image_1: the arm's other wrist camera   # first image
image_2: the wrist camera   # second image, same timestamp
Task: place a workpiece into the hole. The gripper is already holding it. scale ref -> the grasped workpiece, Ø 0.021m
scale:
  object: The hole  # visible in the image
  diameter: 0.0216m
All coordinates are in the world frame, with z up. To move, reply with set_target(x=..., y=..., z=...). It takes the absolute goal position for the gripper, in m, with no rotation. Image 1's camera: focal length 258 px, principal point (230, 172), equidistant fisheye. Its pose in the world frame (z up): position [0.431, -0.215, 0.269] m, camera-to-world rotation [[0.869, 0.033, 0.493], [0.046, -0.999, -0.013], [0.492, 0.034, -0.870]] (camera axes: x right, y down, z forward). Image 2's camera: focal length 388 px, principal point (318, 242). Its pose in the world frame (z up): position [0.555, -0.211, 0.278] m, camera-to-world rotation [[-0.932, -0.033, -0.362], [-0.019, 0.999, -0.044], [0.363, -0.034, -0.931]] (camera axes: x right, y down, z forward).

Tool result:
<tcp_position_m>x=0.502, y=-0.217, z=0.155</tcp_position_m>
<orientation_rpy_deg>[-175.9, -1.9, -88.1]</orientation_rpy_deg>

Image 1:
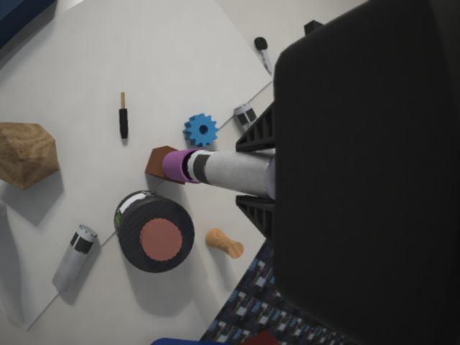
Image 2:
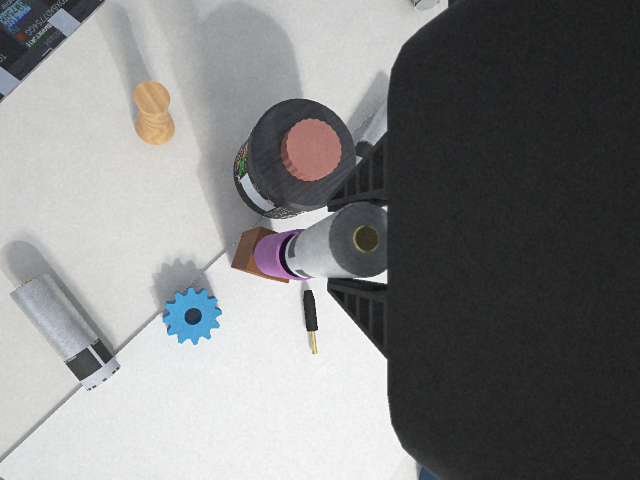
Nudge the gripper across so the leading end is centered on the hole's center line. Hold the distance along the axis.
set_target(x=0.502, y=-0.217, z=0.155)
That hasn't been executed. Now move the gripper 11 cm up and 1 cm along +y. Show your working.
Now at x=0.502, y=-0.217, z=0.155
Move by x=0.000, y=0.010, z=0.110
x: 0.502 + 0.000 = 0.502
y: -0.217 + 0.010 = -0.207
z: 0.155 + 0.110 = 0.265
Final answer: set_target(x=0.502, y=-0.207, z=0.265)
